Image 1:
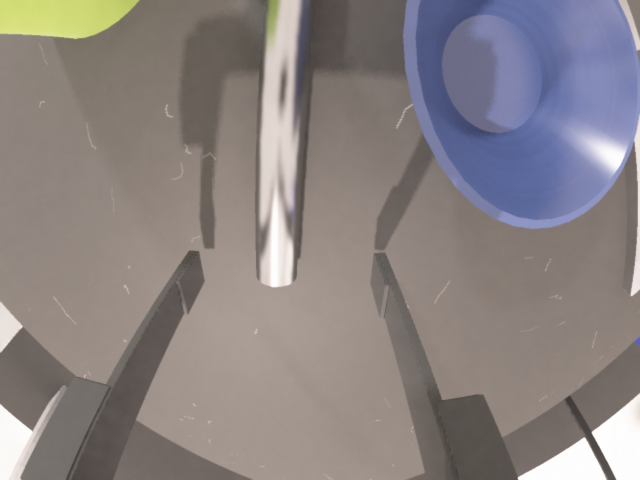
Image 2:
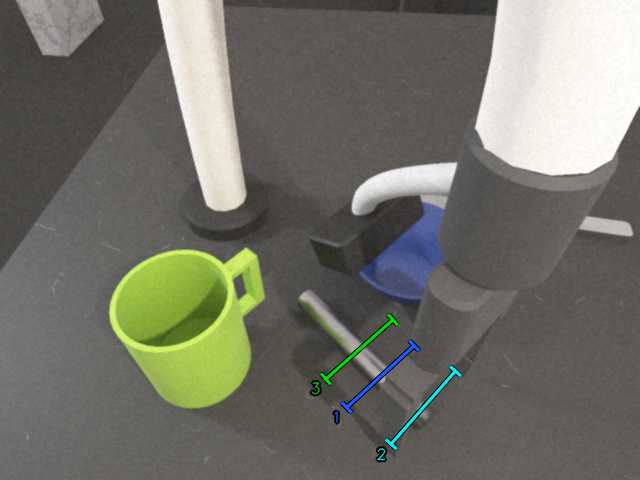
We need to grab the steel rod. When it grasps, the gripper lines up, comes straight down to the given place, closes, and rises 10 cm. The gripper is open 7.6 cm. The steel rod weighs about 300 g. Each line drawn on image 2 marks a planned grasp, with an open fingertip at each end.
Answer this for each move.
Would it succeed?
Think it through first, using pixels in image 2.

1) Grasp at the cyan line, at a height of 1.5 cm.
Open fingertips: (391, 444) and (455, 371)
Way in: clear.
The fingers overlap it by 0.4 cm from their tips.
They meet a corner or a slope.
That's too steep for friction to hold.
Answer: No.
